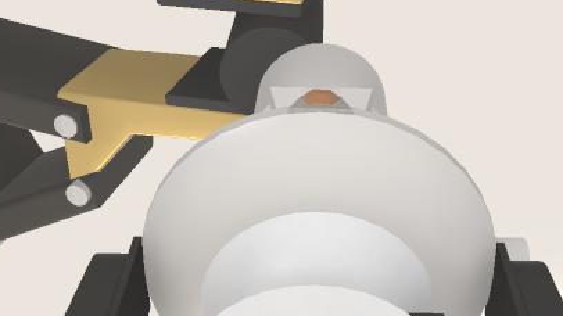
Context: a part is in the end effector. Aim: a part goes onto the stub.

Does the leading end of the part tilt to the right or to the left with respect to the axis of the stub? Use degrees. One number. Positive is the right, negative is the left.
0
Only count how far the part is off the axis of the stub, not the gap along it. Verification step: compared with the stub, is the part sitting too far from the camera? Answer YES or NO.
YES
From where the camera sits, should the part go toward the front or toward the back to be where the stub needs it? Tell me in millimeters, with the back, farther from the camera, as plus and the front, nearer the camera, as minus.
-3.8 mm
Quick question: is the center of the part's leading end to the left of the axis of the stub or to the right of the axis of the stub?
right
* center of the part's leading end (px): (320, 102)
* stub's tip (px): (271, 75)
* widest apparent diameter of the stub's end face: 103 px
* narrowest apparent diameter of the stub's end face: 93 px
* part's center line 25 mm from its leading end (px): (319, 184)
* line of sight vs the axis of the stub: 25°
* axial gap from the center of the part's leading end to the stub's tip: 0.2 mm
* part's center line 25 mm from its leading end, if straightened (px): (319, 184)
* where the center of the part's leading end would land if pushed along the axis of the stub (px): (321, 101)
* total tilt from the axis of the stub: 0°
